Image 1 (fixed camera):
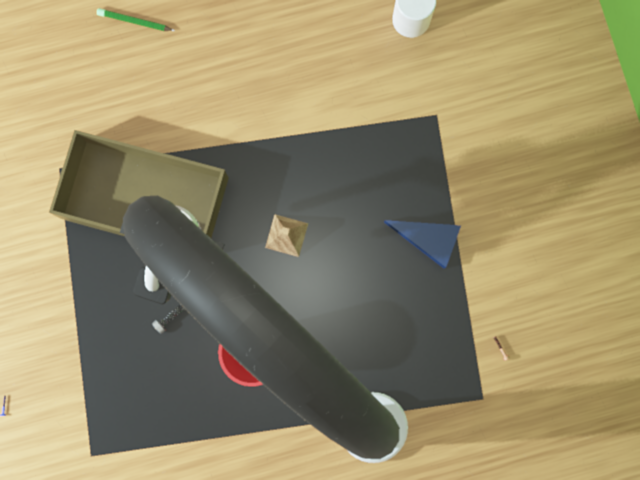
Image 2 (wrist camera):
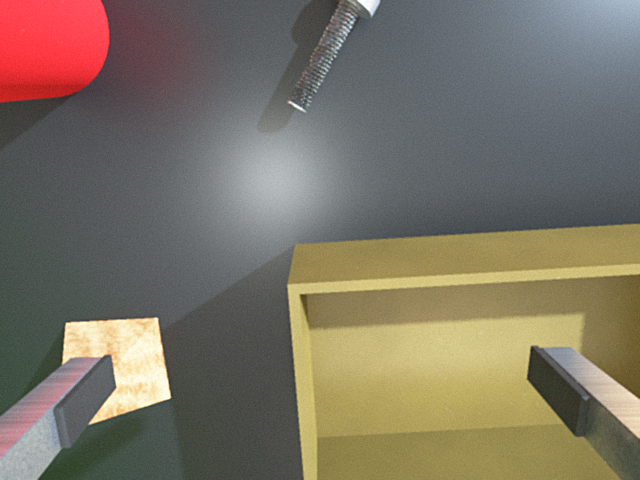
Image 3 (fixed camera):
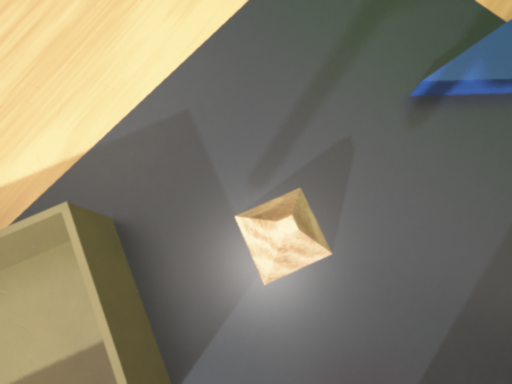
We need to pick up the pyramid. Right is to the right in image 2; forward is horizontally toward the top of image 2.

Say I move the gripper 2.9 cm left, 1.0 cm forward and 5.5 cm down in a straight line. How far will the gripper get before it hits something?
All the way
